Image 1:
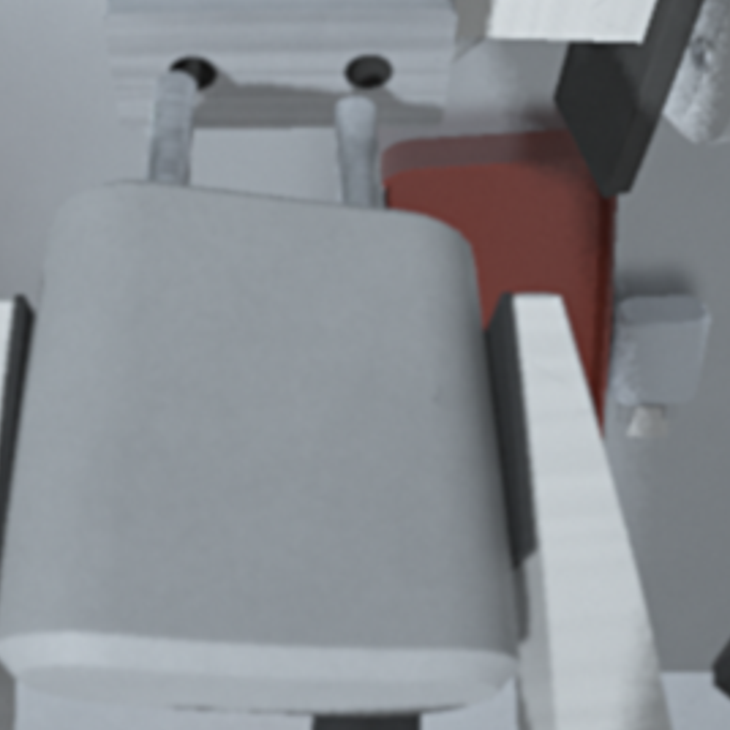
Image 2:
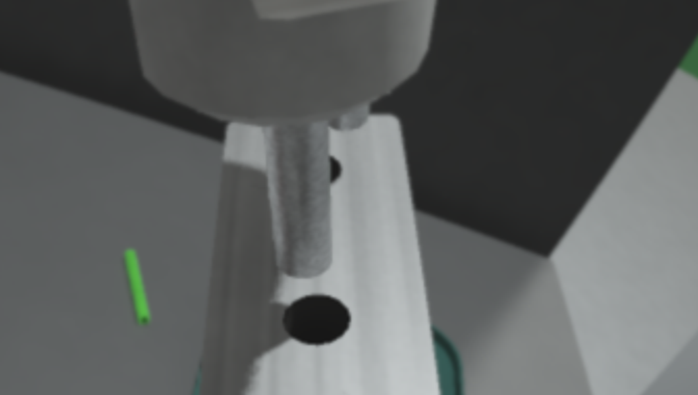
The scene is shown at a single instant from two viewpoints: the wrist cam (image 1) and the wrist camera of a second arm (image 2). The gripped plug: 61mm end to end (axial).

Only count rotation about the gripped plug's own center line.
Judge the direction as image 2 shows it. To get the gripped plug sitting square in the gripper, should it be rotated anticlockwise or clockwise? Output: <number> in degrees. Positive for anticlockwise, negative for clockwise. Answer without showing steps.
12

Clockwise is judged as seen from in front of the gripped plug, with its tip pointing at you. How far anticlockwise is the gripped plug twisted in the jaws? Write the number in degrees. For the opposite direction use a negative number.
12

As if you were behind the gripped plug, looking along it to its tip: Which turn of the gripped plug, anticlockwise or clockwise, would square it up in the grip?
anticlockwise

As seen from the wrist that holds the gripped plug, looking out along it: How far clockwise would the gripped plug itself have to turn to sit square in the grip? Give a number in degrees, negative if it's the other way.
-12
